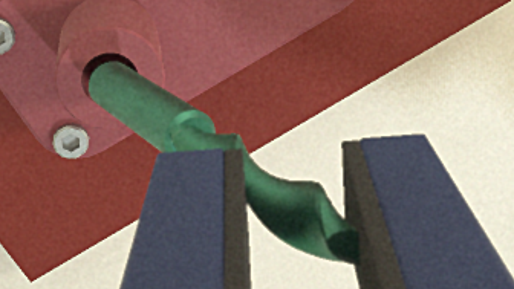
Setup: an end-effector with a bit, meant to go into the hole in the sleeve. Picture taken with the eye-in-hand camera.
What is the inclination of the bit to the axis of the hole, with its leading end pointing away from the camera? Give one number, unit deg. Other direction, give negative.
4
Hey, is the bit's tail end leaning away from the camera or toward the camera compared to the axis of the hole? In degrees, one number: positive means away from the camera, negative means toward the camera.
-4
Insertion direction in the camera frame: [-0.16, -0.31, 0.94]
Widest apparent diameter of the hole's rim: 58 px
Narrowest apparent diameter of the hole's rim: 54 px
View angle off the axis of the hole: 19 degrees
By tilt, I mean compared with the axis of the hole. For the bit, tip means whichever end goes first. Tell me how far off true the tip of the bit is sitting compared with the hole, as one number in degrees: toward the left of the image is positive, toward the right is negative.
20°
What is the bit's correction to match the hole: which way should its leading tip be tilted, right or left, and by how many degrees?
Right, 20 degrees
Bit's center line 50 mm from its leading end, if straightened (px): [111, 238]
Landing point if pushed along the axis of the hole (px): [109, 75]
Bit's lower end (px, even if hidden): [109, 83]
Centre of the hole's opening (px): [110, 79]
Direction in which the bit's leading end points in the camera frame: [-0.49, -0.22, 0.84]
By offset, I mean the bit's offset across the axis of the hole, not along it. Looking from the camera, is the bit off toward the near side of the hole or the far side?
Near side
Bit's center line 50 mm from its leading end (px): [267, 189]
